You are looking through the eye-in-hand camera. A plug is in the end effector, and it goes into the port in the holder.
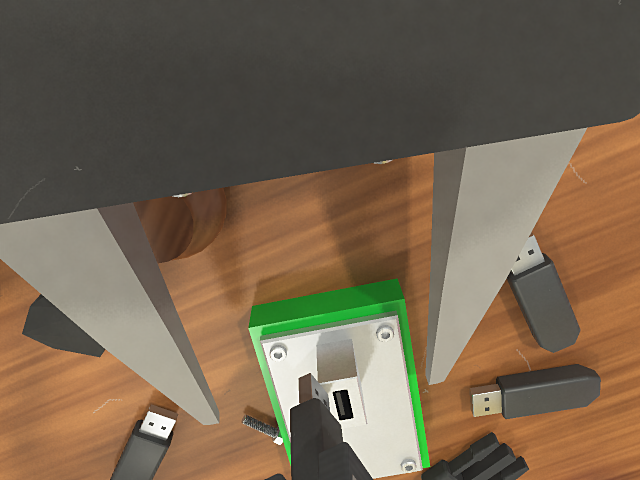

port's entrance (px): [343, 405]
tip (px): [313, 386]
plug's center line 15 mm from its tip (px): [316, 425]
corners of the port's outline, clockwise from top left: [332, 391], [347, 389], [354, 418], [339, 420]
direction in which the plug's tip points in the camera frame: [-0.07, -0.52, 0.85]
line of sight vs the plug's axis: 47°
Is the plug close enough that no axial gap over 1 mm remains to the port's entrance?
yes
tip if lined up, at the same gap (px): [343, 407]
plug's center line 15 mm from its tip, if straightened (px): [314, 421]
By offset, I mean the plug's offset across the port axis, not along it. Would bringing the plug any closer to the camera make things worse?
Yes
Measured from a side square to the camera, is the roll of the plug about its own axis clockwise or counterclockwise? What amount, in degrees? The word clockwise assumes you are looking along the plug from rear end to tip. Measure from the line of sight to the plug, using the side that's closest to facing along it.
26° counterclockwise
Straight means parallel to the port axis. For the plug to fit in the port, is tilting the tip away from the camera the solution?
Yes
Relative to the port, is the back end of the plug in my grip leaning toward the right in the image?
Yes
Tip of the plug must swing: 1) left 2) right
2
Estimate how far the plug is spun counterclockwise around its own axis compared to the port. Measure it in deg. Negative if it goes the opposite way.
18
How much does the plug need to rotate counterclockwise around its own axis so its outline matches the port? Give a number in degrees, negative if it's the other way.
-18
